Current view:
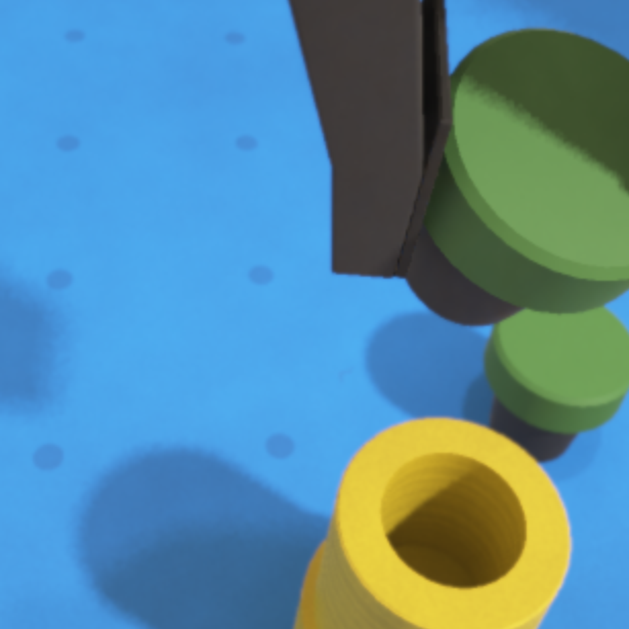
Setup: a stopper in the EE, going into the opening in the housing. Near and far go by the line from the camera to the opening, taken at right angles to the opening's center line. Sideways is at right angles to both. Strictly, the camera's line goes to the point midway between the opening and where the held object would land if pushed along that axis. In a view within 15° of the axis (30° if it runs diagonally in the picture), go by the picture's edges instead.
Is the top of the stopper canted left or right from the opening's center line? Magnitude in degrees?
15° right
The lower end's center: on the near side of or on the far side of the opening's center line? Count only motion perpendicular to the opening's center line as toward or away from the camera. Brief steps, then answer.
Lower end at (465, 258), opening at (453, 517)
Gap along the axis ≈ 42.6 mm
Pushed straight in, it lands at (408, 450)
Its miss has a component of 46.1 px to the far side
Scale that way ≈ 5.94 px/mm
Offset = 46.1 / 5.94 = 7.8 mm
Answer: Far side
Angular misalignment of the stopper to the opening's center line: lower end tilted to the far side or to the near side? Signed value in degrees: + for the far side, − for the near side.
13
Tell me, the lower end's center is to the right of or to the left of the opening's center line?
Left
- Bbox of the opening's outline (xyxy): [381, 452, 526, 588]
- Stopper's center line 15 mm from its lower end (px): (517, 205)
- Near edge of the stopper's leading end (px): (439, 316)
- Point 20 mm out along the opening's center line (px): (483, 438)
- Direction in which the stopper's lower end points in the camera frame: [-0.27, 0.46, 0.85]
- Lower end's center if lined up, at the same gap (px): (524, 329)
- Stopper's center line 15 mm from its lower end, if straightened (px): (492, 168)
